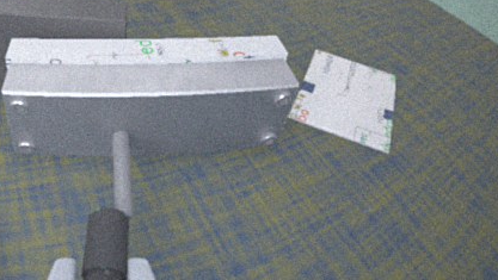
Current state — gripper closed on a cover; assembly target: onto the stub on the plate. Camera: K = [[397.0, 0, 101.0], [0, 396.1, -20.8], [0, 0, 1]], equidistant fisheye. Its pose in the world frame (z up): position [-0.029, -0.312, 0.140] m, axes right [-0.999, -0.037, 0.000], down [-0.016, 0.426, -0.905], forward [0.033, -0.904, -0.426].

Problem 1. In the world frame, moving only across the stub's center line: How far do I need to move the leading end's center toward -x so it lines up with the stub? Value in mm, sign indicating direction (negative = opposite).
5

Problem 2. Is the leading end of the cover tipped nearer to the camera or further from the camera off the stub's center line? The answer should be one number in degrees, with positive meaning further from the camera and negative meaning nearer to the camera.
6

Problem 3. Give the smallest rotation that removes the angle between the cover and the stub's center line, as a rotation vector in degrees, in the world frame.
[-6, 0, 4]

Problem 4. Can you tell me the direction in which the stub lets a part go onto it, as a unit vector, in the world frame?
[0.04, -1.00, 0.00]

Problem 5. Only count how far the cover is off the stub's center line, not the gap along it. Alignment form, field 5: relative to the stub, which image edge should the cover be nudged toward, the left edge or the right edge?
Right edge

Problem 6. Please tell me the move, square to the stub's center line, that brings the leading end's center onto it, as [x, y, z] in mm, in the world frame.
[-4.6, -0.2, -1.2]

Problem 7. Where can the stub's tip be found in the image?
(124, 218)

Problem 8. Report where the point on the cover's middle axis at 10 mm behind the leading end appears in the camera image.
(106, 246)

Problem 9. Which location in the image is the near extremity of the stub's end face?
(124, 214)

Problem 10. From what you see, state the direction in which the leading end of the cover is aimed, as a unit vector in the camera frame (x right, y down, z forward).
[0.07, -0.34, 0.94]

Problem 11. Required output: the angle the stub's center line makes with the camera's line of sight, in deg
60

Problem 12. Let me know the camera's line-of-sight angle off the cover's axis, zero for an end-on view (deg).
54

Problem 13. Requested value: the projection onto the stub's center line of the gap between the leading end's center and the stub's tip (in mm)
1

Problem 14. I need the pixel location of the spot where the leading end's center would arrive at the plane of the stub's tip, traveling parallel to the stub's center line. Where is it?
(108, 216)
